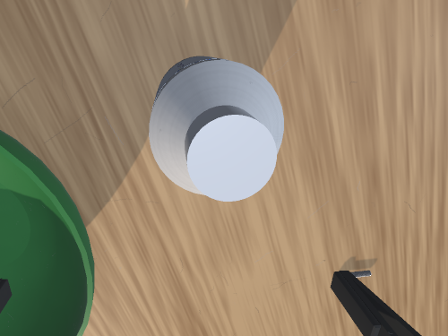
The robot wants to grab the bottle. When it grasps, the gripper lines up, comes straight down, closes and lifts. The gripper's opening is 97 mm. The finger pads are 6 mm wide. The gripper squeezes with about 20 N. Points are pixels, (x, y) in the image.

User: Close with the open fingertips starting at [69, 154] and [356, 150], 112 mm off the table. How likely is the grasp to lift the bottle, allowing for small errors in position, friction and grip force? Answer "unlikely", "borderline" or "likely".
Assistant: likely
